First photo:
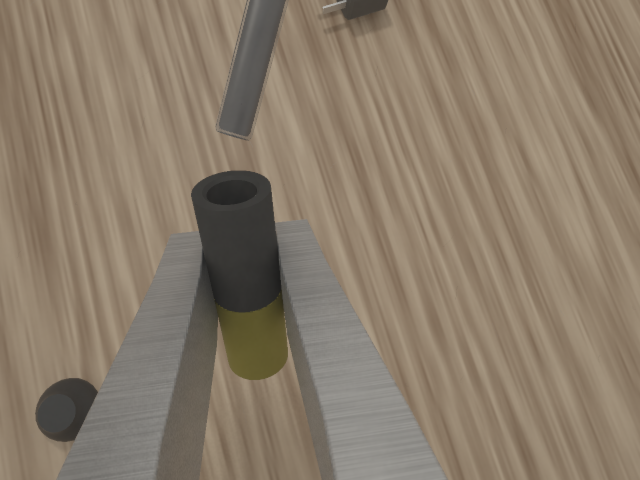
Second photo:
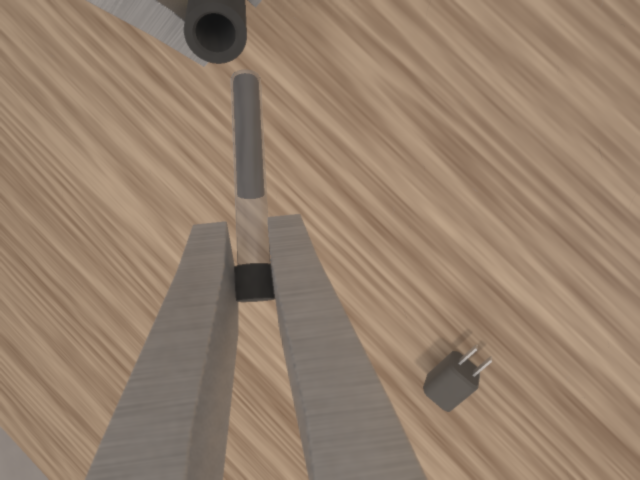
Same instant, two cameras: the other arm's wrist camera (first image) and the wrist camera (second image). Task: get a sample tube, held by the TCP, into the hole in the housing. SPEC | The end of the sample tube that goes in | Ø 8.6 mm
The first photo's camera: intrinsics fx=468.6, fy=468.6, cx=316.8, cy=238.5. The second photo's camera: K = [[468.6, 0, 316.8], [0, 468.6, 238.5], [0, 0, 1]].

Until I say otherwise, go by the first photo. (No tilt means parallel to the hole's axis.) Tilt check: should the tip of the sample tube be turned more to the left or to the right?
right
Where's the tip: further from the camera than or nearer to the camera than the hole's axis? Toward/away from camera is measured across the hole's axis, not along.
Further
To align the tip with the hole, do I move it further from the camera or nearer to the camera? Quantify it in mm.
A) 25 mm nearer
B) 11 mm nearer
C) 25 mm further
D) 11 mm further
B
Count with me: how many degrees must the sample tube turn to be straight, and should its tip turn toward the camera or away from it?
20 degrees, away from the camera.
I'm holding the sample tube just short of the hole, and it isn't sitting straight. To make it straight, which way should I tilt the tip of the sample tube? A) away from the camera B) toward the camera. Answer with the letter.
A
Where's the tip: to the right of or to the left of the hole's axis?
Right
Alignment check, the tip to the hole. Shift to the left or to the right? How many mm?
2 mm left
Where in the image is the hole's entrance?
(231, 189)
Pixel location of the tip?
(232, 135)
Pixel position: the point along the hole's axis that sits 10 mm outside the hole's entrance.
(224, 147)
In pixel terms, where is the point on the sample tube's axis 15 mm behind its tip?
(249, 69)
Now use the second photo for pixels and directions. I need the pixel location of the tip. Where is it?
(245, 77)
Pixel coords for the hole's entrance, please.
(215, 34)
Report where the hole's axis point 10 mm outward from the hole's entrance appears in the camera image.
(214, 51)
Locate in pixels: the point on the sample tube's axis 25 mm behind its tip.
(249, 159)
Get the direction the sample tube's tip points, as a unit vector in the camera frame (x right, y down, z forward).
[-0.07, -0.98, 0.20]
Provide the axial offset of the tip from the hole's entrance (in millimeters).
7
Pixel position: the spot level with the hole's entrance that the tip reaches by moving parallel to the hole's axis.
(245, 64)
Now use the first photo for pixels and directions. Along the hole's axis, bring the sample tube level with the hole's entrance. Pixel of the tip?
(237, 164)
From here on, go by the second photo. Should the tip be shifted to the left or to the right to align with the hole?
Left
